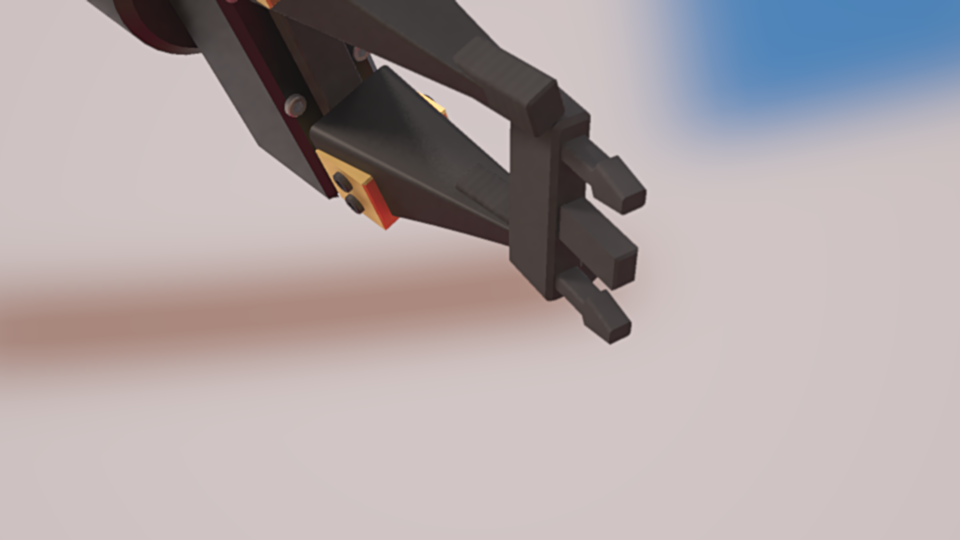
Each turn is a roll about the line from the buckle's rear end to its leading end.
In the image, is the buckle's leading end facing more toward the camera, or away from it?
Toward

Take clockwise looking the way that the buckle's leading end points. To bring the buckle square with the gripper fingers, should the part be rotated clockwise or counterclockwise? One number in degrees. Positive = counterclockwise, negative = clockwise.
-17

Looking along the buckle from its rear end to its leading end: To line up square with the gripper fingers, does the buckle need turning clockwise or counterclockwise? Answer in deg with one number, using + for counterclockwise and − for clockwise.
-17

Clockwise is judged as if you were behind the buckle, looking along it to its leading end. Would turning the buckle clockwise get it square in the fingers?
Yes
